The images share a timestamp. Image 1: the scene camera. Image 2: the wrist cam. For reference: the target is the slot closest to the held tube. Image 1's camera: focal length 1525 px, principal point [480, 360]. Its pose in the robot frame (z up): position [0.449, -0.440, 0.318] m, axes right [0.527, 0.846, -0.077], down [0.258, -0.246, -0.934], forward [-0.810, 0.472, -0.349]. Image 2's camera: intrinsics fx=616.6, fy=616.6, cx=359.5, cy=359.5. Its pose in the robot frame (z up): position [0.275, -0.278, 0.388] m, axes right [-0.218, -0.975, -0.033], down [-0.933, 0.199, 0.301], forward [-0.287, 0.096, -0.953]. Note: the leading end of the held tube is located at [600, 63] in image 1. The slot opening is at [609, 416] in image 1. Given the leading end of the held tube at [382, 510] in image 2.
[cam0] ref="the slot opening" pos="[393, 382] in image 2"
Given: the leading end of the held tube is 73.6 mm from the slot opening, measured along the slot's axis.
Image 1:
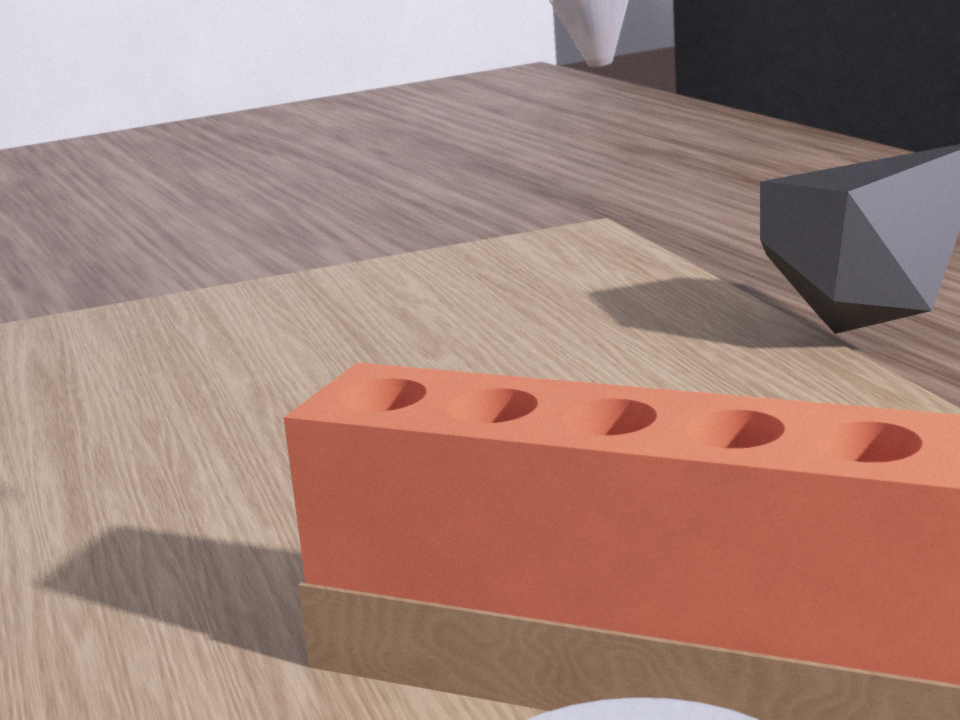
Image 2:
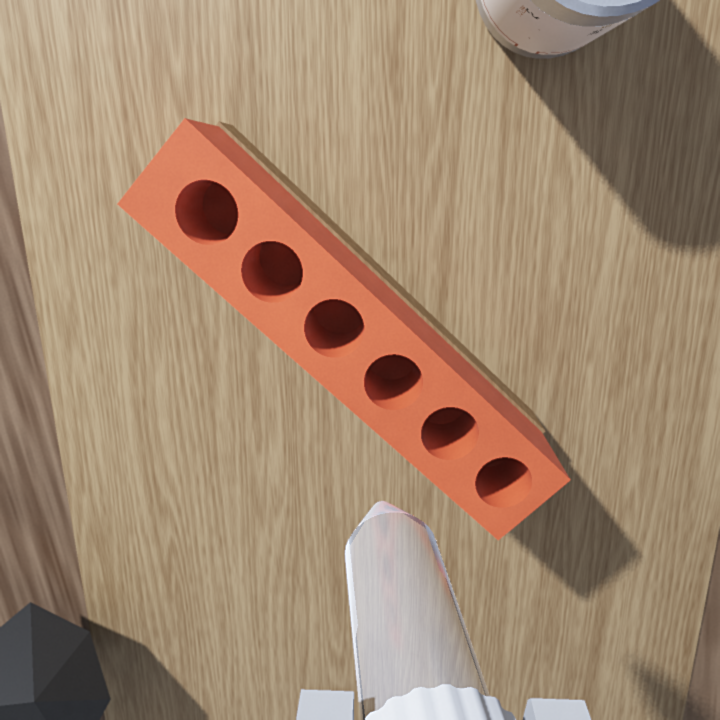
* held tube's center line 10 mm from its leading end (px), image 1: [593, 13]
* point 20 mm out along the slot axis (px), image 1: [605, 327]
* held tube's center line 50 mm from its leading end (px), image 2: [419, 684]
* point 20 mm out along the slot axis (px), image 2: [394, 404]
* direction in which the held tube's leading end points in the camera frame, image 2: [-0.08, -0.29, 0.96]
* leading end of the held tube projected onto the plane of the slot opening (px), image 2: [381, 394]
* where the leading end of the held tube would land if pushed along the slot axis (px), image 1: [617, 406]

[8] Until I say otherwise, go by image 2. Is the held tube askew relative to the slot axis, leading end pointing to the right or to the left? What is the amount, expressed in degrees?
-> left, 6°

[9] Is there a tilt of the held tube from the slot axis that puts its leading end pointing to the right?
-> no

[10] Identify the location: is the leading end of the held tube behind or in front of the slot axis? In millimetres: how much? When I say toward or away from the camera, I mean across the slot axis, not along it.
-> behind, 4 mm

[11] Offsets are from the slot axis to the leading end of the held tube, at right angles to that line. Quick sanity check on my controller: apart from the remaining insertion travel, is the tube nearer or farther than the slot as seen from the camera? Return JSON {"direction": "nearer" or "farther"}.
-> {"direction": "farther"}

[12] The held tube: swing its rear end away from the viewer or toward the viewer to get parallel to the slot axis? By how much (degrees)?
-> away, 1°

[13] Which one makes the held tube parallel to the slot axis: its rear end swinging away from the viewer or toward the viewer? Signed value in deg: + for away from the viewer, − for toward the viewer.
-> 1

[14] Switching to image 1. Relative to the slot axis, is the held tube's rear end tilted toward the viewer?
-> yes

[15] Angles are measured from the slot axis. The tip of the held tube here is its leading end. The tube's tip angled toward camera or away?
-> away
